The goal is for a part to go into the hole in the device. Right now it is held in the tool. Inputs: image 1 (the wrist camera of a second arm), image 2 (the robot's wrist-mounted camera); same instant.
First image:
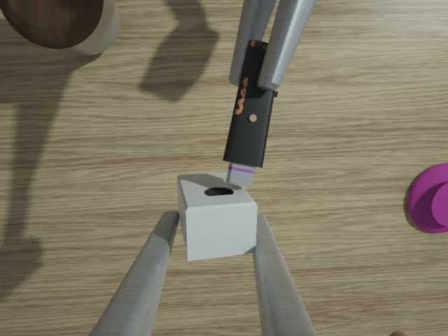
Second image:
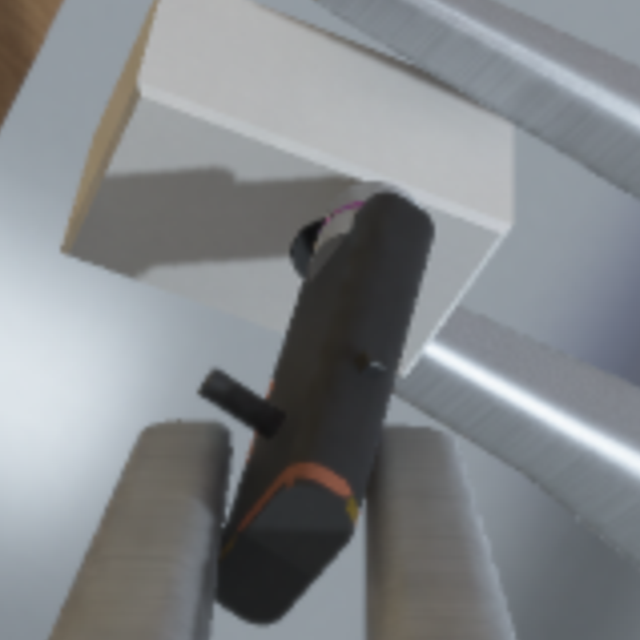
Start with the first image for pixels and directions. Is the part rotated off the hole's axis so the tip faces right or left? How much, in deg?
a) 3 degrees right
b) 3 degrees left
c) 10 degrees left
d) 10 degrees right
c

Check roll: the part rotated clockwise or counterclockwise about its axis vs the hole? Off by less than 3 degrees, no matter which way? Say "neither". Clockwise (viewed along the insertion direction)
Clockwise

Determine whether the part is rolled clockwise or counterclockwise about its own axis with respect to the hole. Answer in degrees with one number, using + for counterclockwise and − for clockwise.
-9

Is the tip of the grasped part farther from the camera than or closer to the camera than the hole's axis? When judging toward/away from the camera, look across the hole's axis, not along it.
Farther

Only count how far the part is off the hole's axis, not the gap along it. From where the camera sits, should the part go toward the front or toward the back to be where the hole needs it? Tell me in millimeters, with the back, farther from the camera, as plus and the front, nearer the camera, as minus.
-1.4 mm

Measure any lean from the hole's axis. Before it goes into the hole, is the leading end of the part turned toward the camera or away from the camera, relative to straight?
toward

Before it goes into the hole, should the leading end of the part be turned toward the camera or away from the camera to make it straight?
away
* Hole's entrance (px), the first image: [218, 192]
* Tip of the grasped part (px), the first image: [238, 183]
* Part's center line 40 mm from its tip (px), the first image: [262, 55]
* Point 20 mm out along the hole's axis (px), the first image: [218, 127]
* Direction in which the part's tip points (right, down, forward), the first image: [-0.18, 0.98, 0.06]
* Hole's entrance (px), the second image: [346, 257]
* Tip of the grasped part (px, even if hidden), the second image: [377, 225]
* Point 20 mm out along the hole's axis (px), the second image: [325, 444]
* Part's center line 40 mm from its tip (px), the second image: [289, 525]
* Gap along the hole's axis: 2.3 mm
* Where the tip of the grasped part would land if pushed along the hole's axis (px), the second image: [379, 206]
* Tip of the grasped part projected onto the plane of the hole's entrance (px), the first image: [238, 190]

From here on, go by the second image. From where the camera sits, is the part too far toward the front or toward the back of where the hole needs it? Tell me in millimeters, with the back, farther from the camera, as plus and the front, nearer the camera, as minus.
-5.9 mm

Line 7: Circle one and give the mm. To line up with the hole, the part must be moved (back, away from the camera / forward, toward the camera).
Back, away from the camera, 5.9 mm
